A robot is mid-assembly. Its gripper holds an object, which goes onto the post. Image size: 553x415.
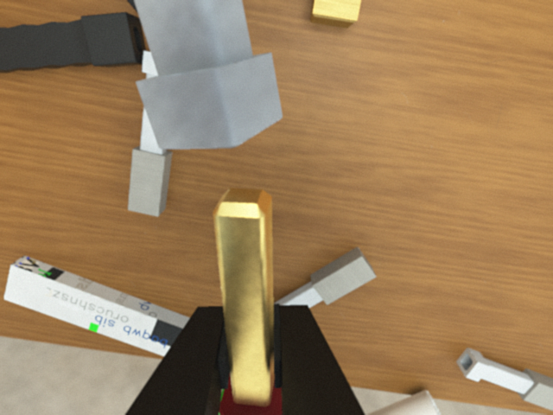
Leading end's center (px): [223, 133]
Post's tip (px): [243, 195]
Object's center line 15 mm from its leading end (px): [197, 33]
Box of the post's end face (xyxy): [221, 187, 263, 204]
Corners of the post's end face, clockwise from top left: [230, 187], [263, 189], [257, 204], [221, 202]
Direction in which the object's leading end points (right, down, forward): [0.18, 0.87, 0.46]
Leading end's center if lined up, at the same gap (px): [239, 140]
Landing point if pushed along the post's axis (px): [227, 185]
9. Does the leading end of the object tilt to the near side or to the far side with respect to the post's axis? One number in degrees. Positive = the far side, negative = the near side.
-2
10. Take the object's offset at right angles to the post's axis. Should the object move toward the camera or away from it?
toward
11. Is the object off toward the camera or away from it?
away
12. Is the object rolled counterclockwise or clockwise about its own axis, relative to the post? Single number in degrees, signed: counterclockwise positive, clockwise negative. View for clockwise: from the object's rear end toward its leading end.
-21
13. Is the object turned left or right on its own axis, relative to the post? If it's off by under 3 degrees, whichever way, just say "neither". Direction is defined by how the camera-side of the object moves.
Left
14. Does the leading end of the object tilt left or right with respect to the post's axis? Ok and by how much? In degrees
Right, 10 degrees
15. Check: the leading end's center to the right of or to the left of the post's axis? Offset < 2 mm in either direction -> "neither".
Left
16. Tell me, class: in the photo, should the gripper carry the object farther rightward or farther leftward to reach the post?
It should carry it farther rightward.
